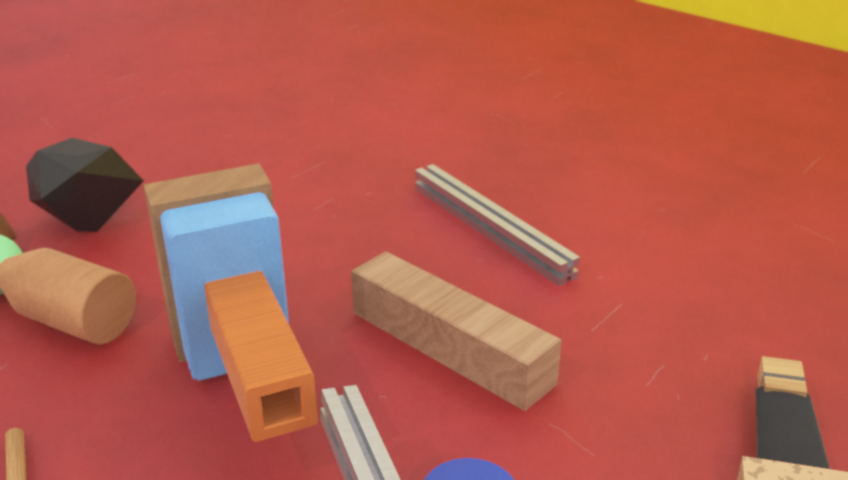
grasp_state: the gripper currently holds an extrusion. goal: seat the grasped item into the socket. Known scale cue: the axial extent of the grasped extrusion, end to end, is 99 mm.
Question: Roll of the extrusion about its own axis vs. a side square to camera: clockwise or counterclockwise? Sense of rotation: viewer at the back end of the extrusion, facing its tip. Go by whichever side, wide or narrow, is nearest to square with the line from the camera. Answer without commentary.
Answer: Clockwise
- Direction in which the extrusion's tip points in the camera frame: [-0.33, -0.45, 0.83]
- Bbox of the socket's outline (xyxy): [261, 387, 303, 428]
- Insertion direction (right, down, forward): [-0.39, -0.48, 0.79]
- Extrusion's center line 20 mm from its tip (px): [357, 446]
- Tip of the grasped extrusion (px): [338, 401]
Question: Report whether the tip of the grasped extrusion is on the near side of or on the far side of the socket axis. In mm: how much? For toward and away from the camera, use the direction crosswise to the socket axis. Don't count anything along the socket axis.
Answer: 4.5 mm to the far side
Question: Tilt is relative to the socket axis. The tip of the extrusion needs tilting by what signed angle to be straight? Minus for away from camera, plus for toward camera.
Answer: +4°
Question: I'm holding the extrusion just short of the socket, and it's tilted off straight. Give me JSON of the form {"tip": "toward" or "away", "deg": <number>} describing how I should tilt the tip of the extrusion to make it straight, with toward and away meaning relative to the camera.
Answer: {"tip": "toward", "deg": 4}
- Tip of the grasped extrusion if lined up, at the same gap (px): [285, 414]
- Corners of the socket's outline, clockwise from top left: [261, 397], [300, 387], [303, 417], [265, 428]
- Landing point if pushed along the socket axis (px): [334, 395]
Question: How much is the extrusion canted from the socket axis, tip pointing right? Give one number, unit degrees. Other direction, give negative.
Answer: +3
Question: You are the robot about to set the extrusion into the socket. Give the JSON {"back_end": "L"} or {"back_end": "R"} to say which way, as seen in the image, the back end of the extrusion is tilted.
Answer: {"back_end": "L"}
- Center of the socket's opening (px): [282, 407]
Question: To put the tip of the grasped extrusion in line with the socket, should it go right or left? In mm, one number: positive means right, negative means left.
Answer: -14.6
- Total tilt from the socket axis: 5°
